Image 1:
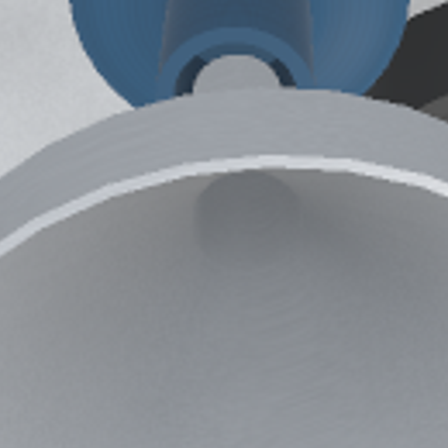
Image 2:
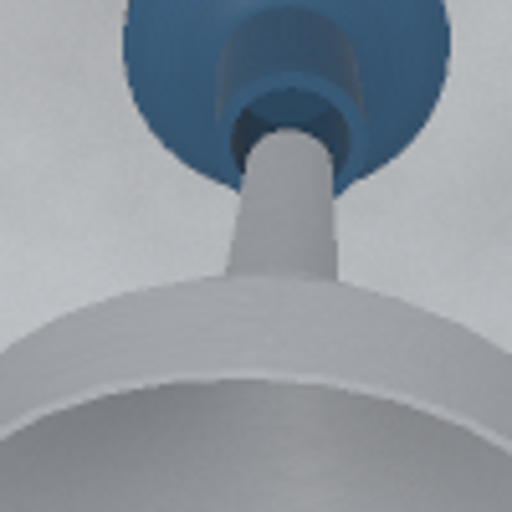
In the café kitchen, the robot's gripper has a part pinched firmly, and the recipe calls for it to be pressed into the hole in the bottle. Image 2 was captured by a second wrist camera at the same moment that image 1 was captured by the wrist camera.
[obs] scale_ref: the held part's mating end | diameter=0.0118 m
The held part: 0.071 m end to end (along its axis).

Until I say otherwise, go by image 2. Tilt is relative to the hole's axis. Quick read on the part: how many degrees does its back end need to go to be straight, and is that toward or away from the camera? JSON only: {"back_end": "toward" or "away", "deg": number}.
{"back_end": "toward", "deg": 4}
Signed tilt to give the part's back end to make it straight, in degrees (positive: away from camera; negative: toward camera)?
-4°
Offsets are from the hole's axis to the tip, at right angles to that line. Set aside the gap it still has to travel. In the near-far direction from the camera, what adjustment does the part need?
Move it nearer the camera.
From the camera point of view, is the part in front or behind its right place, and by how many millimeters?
Behind, 1.8 mm
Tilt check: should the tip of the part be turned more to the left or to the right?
left
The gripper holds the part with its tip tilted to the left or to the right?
The tip is tilted to the right.
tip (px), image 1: (236, 95)
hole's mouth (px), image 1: (235, 99)
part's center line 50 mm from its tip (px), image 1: (257, 355)
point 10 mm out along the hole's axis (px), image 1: (233, 145)
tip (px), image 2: (289, 167)
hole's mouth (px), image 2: (290, 143)
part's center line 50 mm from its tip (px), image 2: (269, 472)
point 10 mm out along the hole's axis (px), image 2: (292, 184)
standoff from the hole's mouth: 2.5 mm
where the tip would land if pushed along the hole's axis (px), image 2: (288, 157)
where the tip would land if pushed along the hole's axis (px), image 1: (237, 84)
